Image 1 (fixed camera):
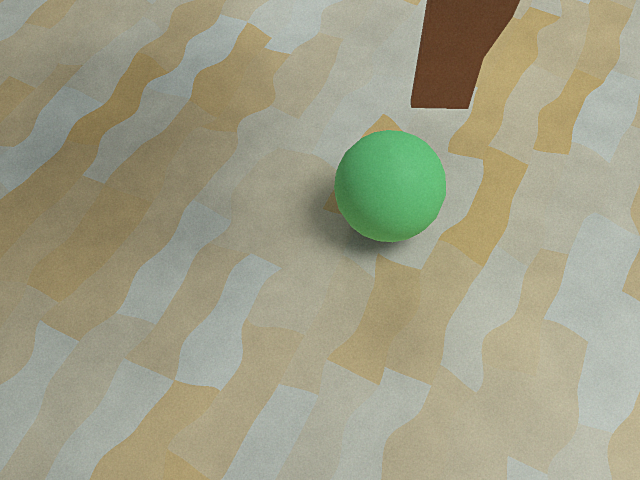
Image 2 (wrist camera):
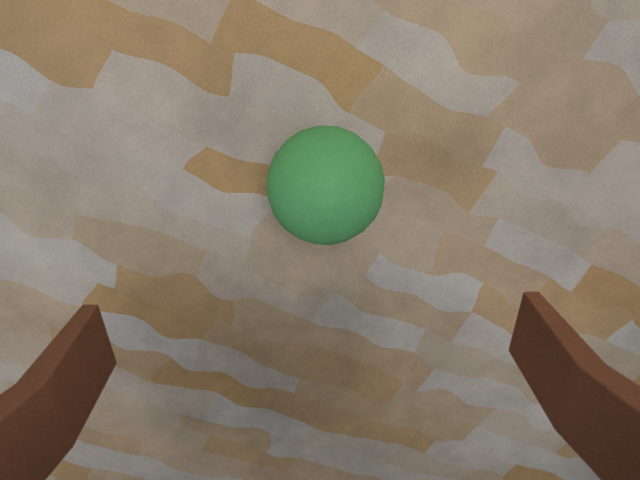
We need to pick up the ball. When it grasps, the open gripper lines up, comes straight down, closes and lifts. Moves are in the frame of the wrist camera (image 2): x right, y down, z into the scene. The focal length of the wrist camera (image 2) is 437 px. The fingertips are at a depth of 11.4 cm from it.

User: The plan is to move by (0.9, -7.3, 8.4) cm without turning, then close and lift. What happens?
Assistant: It slips out as the fingers close.
